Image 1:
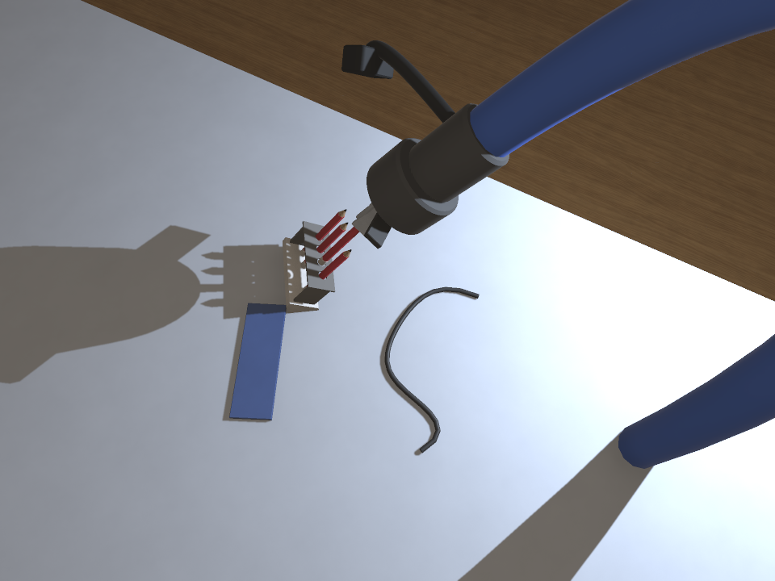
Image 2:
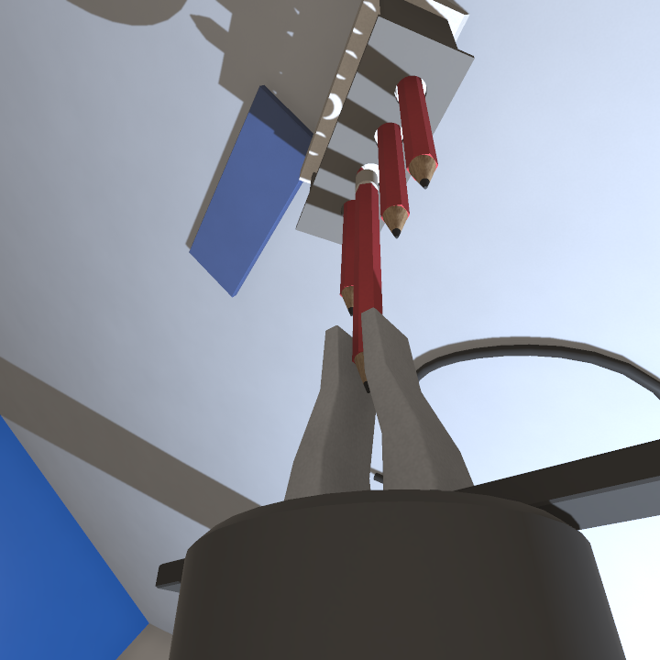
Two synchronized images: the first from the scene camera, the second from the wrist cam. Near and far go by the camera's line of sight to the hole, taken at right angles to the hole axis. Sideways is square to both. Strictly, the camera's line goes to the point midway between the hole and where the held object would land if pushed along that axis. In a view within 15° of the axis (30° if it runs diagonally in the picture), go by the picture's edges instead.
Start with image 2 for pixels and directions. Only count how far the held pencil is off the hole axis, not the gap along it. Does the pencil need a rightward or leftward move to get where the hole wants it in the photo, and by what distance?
Rightward, 1.6 mm
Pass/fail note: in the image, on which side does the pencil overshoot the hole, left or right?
Left
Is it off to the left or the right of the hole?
left
